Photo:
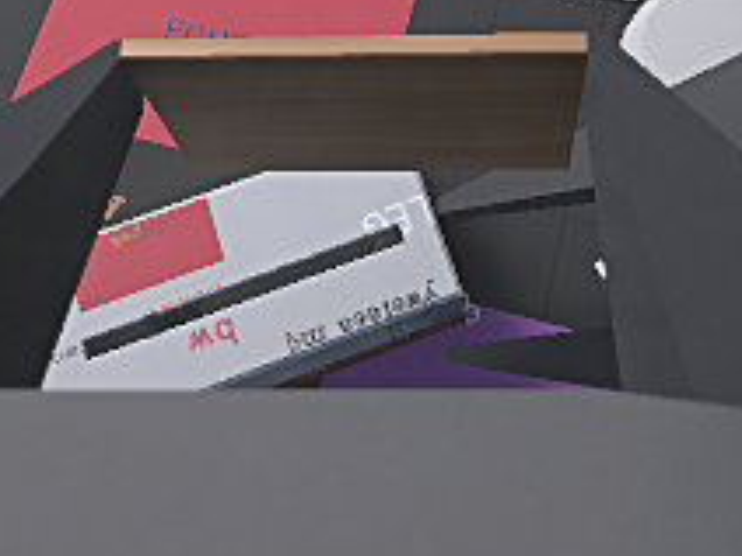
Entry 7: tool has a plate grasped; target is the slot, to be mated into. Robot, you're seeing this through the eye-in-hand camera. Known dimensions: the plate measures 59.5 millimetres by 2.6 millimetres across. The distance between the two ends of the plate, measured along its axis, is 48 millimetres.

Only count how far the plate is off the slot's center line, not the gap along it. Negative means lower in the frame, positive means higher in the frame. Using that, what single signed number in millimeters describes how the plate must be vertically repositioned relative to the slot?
-13.1 mm
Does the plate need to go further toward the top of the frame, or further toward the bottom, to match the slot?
Further toward the bottom
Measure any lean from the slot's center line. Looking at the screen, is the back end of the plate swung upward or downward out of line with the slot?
upward
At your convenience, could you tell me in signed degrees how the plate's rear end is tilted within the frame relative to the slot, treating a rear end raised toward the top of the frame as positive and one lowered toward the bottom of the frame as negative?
+3°
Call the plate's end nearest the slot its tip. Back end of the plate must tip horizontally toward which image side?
Right
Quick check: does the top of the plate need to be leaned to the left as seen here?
No.
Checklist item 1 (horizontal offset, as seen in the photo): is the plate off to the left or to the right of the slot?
Right
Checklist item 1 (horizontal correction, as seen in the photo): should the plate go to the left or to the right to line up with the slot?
Left
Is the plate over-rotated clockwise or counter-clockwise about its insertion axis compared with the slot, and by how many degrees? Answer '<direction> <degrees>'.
clockwise 20
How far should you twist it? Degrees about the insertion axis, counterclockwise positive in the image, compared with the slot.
+20
